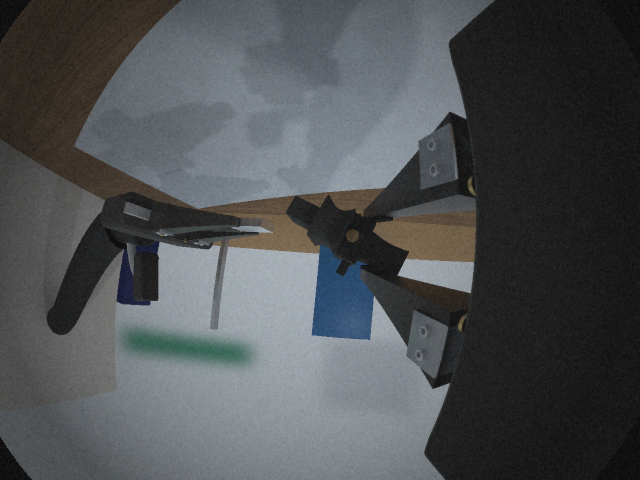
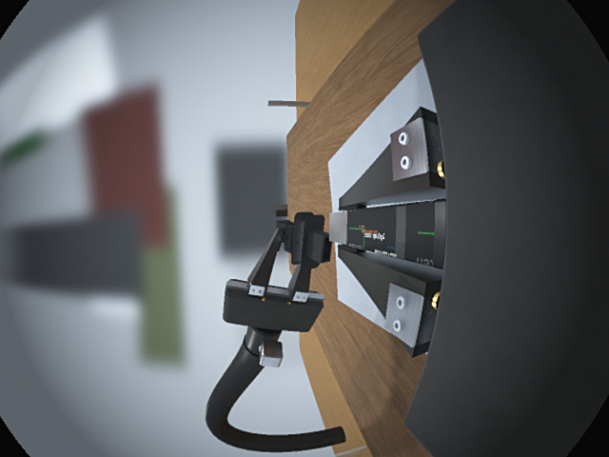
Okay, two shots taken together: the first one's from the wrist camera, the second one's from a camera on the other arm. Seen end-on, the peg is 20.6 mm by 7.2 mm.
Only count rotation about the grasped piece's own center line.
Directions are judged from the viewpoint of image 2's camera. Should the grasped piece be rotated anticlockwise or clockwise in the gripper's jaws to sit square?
clockwise
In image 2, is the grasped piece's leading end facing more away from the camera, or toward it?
toward
